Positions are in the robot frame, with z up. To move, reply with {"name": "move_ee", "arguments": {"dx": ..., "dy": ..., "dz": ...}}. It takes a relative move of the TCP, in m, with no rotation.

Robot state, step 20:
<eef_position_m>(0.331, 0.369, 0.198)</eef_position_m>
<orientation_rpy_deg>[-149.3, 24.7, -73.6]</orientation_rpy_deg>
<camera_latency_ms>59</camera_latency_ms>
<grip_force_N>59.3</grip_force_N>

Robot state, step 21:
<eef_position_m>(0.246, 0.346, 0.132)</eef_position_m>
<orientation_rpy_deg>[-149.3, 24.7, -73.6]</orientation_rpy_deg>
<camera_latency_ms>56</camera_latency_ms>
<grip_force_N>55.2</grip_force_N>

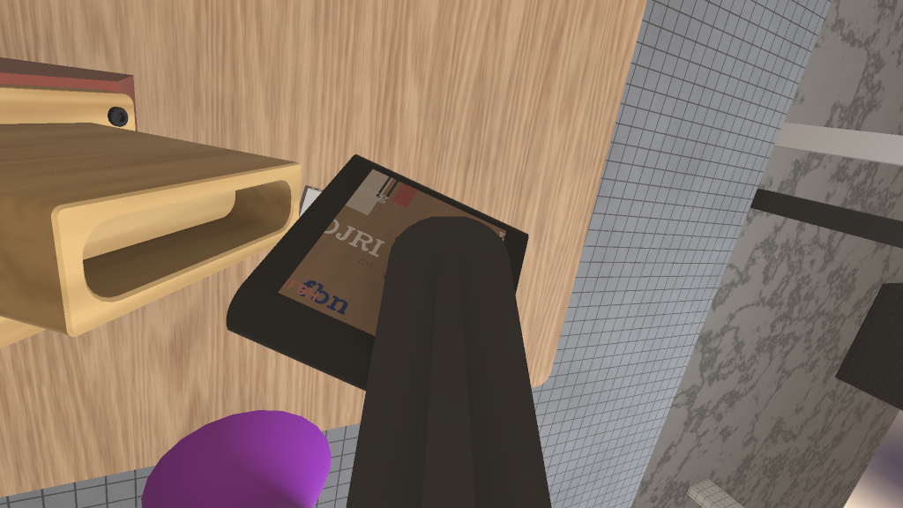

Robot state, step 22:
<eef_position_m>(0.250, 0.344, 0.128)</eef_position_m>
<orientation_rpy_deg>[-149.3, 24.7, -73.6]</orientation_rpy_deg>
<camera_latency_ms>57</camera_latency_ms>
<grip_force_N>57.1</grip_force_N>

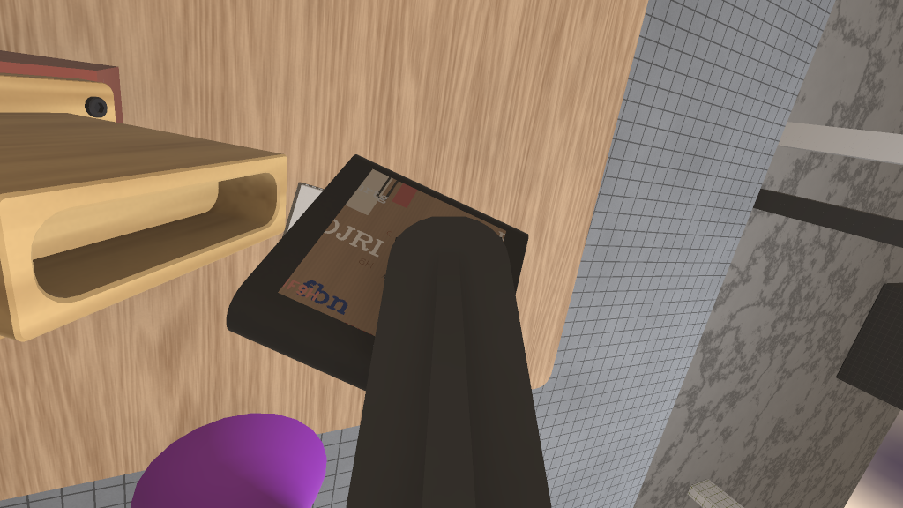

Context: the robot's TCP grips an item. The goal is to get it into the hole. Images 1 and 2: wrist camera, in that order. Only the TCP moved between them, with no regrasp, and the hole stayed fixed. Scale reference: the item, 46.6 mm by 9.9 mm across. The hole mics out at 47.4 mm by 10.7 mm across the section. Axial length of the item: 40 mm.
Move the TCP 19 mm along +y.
{"name": "move_ee", "arguments": {"dx": 0.000, "dy": 0.019, "dz": 0.000}}
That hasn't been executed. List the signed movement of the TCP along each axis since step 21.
(0.004, -0.002, -0.004)
